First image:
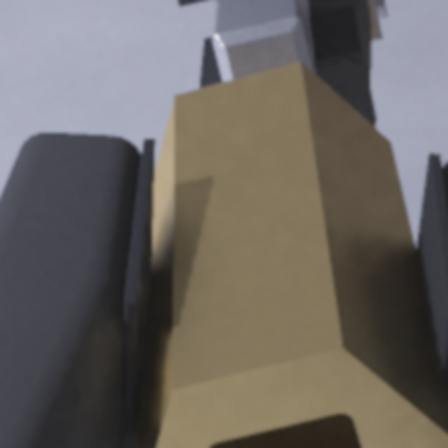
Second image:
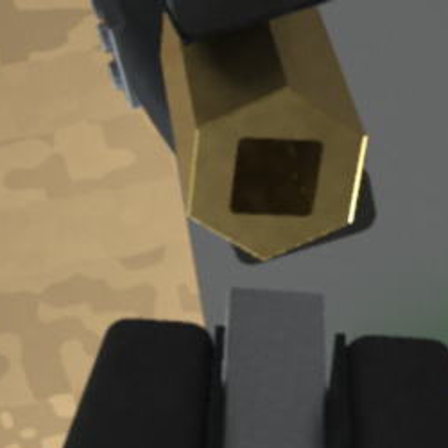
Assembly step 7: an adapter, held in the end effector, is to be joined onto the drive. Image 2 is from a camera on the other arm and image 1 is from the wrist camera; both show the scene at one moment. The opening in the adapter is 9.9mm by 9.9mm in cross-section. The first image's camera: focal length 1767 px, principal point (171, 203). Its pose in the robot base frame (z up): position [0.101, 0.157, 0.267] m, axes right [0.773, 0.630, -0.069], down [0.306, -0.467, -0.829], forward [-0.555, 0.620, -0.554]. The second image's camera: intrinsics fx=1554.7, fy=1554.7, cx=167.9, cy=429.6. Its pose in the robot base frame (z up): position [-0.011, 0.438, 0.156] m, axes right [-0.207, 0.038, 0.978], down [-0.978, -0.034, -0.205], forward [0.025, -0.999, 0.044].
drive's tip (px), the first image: (265, 71)
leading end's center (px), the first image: (266, 172)
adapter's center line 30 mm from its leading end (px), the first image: (284, 361)
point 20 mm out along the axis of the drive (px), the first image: (266, 132)
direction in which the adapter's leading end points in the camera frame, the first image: [0.00, -0.48, 0.88]
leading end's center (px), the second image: (275, 177)
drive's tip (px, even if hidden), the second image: (273, 324)
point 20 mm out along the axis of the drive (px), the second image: (275, 225)
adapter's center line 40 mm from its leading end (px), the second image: (238, 35)
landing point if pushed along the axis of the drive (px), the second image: (272, 325)
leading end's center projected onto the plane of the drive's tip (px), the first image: (265, 71)
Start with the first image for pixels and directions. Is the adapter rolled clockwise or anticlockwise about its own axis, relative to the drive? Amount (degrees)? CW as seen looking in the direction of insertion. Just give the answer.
anticlockwise, 3°
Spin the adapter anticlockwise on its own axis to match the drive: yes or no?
no
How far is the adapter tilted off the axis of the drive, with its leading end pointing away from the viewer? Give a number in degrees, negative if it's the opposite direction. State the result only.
-8
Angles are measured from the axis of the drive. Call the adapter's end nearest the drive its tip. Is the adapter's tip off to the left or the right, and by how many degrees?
The left, 2°
